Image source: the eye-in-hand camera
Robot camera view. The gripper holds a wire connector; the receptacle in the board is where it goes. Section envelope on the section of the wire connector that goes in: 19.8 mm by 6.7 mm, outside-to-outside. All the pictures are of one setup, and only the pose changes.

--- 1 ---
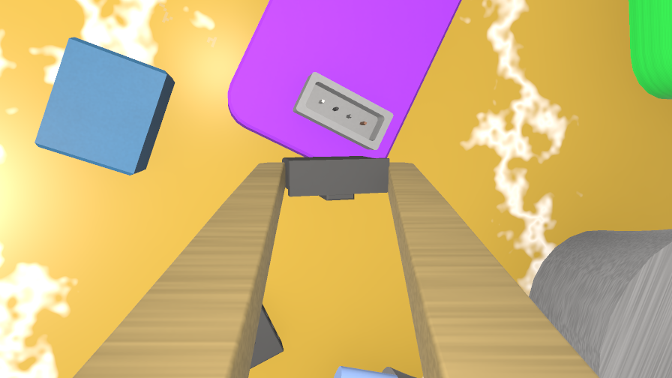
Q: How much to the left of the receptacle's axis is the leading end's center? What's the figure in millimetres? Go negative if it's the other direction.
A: 7.9
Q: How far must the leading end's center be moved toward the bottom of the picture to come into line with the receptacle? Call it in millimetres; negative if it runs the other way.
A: -14.3
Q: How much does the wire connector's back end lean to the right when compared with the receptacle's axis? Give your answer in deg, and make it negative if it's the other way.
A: 3
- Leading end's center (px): (324, 170)
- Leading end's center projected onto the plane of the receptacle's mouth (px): (316, 168)
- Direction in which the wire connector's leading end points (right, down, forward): [-0.27, -0.13, 0.95]

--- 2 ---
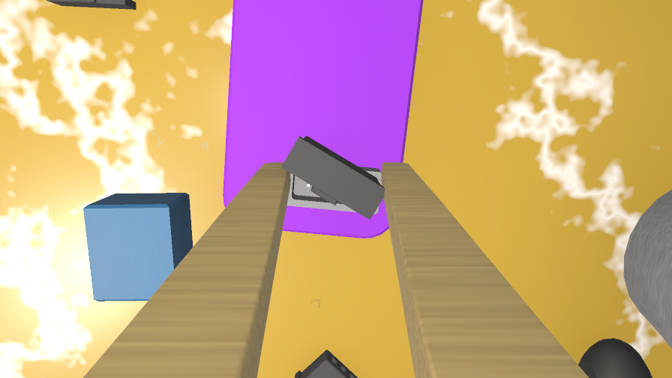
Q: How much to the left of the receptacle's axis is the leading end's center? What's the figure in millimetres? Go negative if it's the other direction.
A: -0.5
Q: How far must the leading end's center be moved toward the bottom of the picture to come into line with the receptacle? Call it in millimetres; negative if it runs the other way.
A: 5.9
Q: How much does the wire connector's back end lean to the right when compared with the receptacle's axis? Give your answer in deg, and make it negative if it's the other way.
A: 0
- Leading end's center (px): (335, 169)
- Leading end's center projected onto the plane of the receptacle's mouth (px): (335, 165)
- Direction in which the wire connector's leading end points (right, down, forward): [0.00, -0.19, 0.98]

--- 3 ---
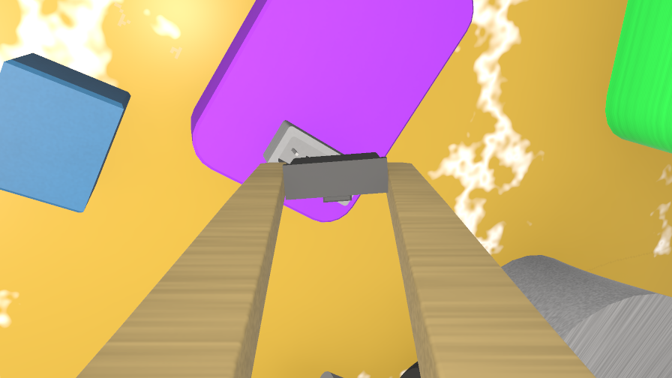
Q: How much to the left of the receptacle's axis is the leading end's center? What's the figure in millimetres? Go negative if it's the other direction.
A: -2.6
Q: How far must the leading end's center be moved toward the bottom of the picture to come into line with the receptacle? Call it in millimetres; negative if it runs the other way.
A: 1.0
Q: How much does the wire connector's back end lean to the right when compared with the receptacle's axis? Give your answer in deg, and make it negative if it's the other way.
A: -17
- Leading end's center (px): (335, 169)
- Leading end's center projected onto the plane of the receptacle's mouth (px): (330, 163)
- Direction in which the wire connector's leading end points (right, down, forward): [0.00, -0.19, 0.98]

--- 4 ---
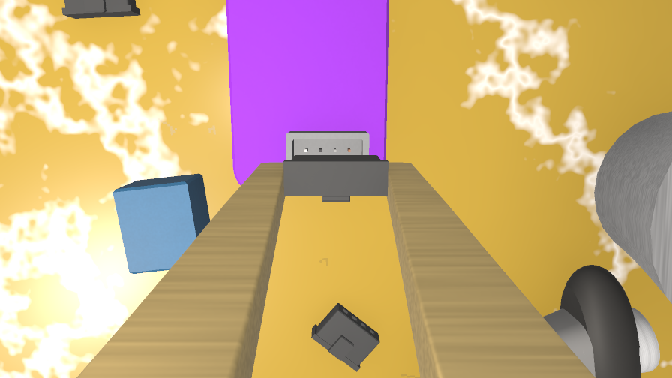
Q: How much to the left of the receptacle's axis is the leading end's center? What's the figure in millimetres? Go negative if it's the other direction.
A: -2.0
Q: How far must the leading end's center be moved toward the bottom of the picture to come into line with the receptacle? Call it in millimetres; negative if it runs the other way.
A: -1.4
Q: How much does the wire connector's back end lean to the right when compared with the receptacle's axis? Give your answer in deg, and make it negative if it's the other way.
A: -1
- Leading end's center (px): (335, 169)
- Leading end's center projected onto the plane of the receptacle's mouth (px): (334, 156)
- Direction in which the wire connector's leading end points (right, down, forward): [0.00, -0.19, 0.98]

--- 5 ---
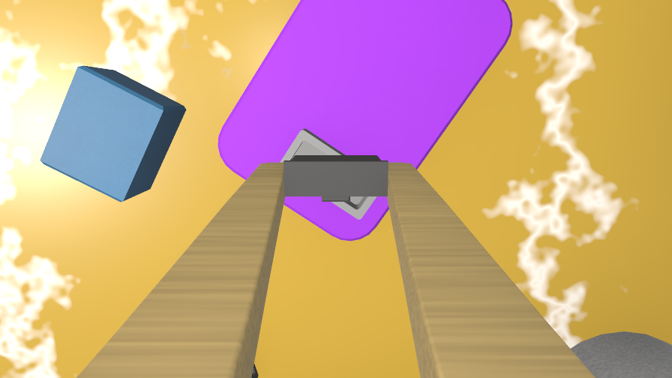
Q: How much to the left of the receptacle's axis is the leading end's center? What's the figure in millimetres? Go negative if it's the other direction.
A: -1.1
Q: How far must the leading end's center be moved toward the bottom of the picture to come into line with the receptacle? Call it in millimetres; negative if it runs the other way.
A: 1.8
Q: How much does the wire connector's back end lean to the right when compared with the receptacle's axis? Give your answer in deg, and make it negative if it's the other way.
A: 1
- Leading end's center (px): (335, 169)
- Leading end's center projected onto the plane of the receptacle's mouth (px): (336, 168)
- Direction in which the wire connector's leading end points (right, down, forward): [0.00, -0.19, 0.98]

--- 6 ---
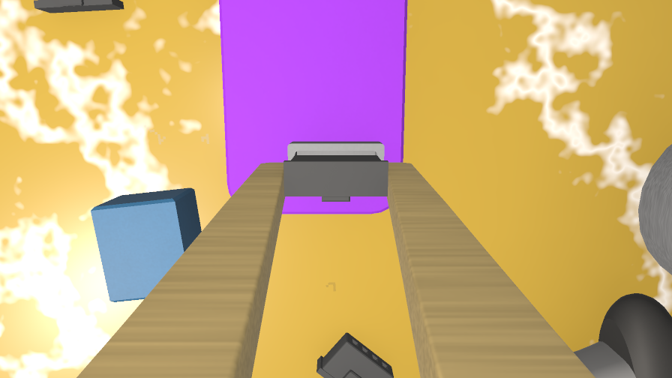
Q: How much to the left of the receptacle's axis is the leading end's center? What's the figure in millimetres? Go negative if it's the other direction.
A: 0.0
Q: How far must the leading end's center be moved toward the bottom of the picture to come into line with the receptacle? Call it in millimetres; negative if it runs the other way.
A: 0.0
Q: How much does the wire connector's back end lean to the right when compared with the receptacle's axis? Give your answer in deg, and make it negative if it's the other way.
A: 0
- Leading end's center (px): (336, 169)
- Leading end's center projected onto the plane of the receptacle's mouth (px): (336, 165)
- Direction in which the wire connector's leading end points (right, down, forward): [0.00, -0.19, 0.98]

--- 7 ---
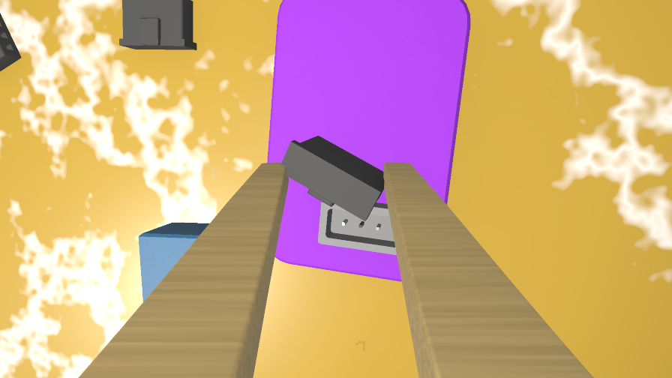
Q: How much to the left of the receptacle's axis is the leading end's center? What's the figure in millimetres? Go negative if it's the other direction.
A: 4.8
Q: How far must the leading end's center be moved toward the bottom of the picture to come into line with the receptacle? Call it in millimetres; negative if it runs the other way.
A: 14.7
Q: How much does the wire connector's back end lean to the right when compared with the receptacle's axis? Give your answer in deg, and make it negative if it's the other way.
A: -6
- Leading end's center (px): (347, 167)
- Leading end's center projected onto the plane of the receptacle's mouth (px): (348, 166)
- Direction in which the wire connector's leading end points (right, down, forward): [0.31, -0.25, 0.92]
